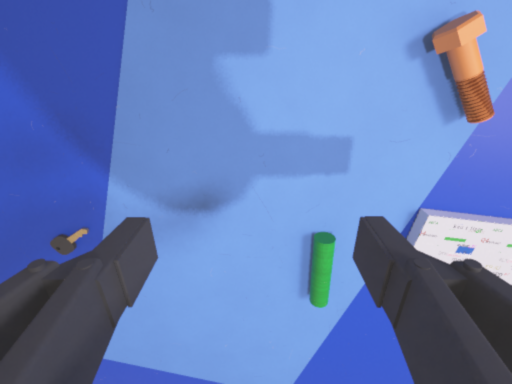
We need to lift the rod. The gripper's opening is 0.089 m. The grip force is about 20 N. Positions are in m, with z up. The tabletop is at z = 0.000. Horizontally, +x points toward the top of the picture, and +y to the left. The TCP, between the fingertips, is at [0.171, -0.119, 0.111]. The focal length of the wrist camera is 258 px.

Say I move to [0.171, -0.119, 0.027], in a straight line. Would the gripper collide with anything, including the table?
No

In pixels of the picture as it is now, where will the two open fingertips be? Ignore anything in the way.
[195, 170] and [316, 169]
